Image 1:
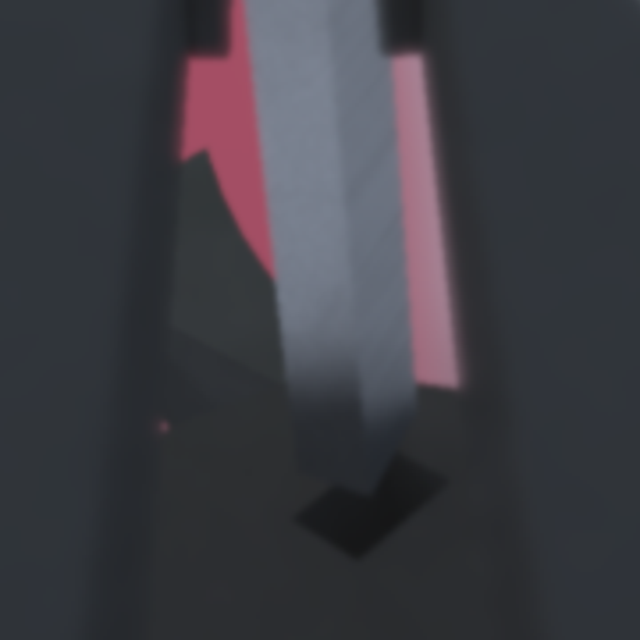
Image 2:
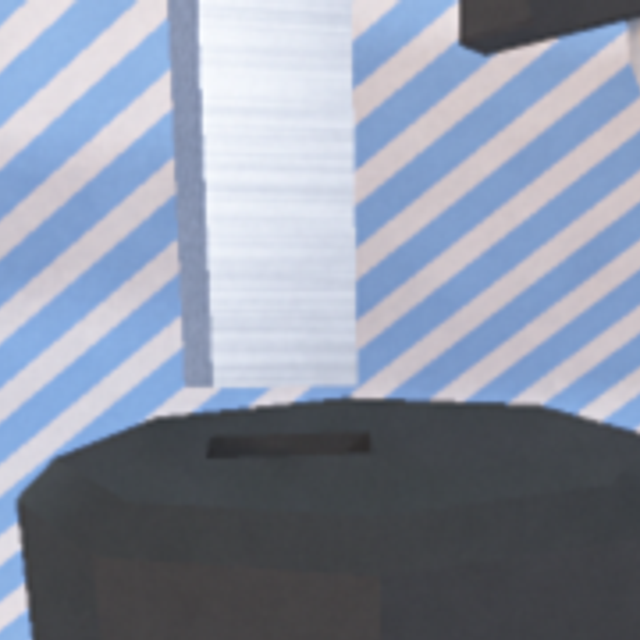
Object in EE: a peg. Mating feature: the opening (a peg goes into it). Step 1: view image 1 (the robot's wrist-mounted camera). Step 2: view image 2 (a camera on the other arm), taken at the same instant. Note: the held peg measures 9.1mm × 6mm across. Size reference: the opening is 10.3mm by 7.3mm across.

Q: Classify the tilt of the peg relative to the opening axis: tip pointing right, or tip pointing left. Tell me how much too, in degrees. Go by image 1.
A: 4° left
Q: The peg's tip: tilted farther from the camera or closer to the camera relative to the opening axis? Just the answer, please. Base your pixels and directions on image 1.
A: farther
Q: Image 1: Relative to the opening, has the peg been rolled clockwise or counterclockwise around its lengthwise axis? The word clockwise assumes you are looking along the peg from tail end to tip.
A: counterclockwise
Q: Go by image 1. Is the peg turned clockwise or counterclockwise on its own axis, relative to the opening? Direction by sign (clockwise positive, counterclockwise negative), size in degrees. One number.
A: -20
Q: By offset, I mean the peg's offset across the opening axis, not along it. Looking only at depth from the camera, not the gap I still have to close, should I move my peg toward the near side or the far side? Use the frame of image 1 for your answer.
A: Toward the near side.
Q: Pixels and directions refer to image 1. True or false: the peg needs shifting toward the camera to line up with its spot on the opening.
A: True
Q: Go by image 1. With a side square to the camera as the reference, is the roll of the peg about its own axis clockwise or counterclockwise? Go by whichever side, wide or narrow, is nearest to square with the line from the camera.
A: clockwise
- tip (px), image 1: [358, 441]
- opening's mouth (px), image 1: [371, 500]
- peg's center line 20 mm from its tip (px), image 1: [339, 229]
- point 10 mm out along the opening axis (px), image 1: [350, 389]
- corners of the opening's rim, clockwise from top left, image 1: [290, 519], [384, 444], [452, 481], [358, 561]
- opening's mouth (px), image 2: [290, 444]
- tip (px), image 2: [269, 386]
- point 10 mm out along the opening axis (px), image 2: [283, 277]
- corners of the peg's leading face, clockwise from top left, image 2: [184, 387], [321, 384], [357, 385], [213, 387]
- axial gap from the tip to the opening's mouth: 3.9 mm
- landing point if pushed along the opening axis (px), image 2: [272, 450]
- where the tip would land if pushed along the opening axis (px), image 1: [366, 483]
